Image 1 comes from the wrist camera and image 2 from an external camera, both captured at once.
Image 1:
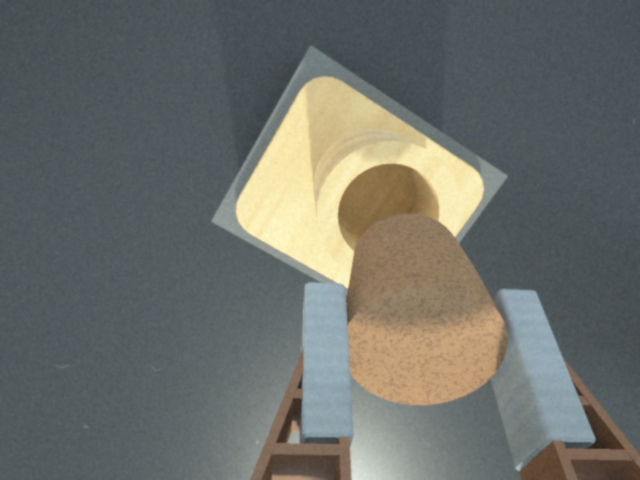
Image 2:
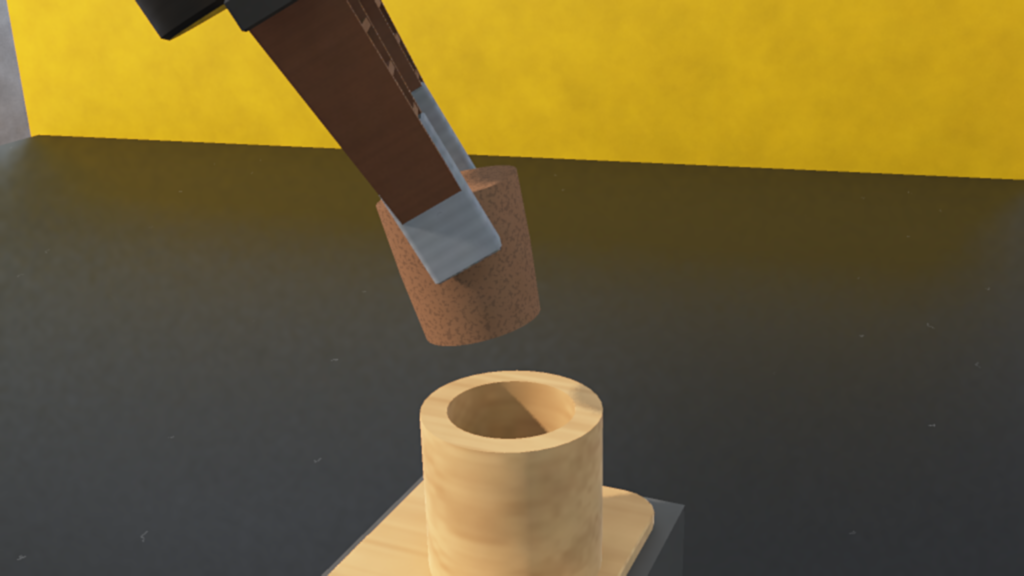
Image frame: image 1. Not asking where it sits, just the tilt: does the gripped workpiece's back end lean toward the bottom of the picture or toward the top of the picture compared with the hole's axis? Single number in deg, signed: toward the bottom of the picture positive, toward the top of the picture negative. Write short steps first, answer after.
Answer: Leading end at x=405, y=260
30 mm back along its center line: x=421, y=339
If it were straight, that would be at x=436, y=313
The difference has a component of 28.0 px toward the bottom of the picture
At about 4.42 px/mm, that's 28.0 / 4.42 = 6.3 mm
Its back end leans asin(6.3 / 30) = 12° that way, so its leading end points toward the top of the picture
=> 12

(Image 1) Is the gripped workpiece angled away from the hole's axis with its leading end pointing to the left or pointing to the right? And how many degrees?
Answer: right, 5 deg

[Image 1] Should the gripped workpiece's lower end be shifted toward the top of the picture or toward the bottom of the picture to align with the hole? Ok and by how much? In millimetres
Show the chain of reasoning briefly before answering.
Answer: Leading end at x=405, y=260, hole at x=388, y=214
Gap along the axis ≈ 23.1 mm
Pushed straight in, it lands at x=389, y=233
Its miss has a component of 19.1 px toward the bottom of the picture
Scale that way ≈ 3.15 px/mm
Offset = 19.1 / 3.15 = 6.1 mm
=> up, 6.1 mm
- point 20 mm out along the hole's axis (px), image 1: x=402, y=234
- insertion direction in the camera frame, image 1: [-0.04, -0.31, 0.95]
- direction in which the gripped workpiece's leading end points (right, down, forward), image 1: [0.05, -0.50, 0.86]
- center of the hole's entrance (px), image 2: x=511, y=408
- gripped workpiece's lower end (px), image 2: x=483, y=321
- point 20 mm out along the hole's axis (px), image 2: x=509, y=331
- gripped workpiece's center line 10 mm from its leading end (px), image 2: x=472, y=281
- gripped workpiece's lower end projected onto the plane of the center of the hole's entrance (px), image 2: x=486, y=411

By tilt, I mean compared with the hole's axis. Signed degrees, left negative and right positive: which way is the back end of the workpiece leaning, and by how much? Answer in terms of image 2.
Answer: -13°
